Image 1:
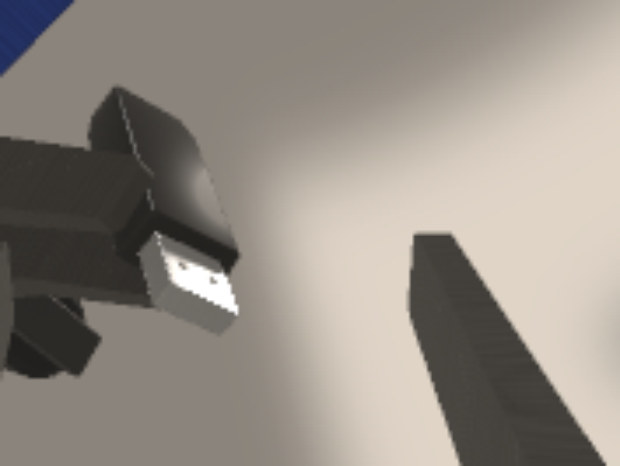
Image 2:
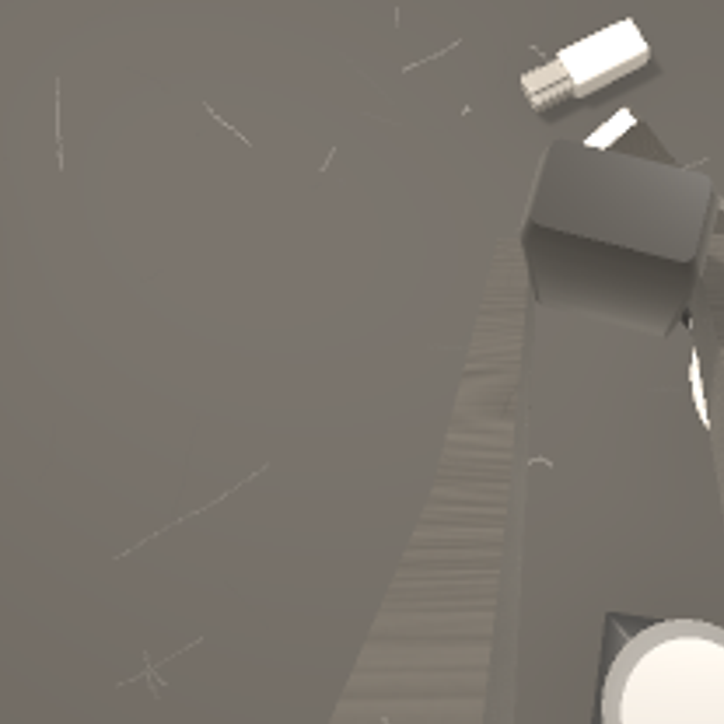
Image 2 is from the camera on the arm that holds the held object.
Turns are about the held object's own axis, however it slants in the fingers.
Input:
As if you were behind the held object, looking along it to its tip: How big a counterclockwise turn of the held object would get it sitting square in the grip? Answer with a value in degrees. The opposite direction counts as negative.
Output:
16
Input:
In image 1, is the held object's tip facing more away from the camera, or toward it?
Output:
toward
